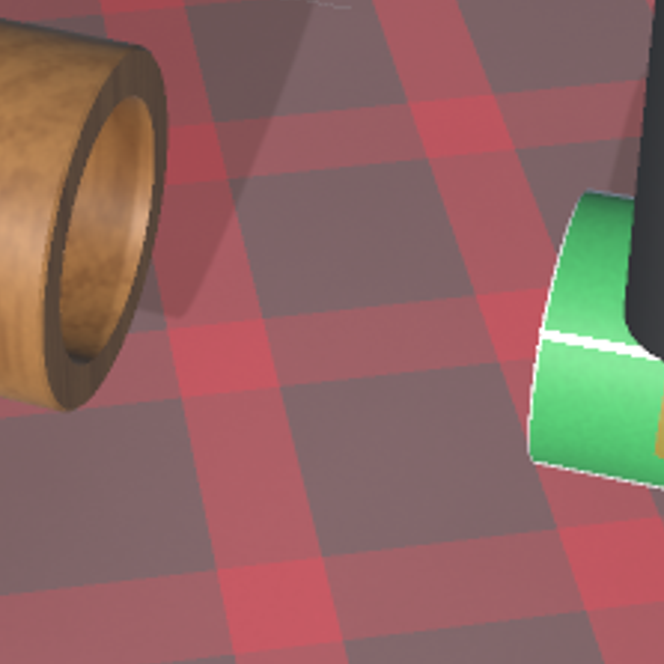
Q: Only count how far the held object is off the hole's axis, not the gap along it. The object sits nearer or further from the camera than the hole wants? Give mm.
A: Nearer, 2.0 mm.
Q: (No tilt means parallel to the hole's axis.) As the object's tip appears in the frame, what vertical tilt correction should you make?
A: Tip tilted up
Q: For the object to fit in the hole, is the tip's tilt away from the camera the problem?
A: Yes
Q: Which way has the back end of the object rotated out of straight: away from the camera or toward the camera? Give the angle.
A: Toward the camera, 3.0°
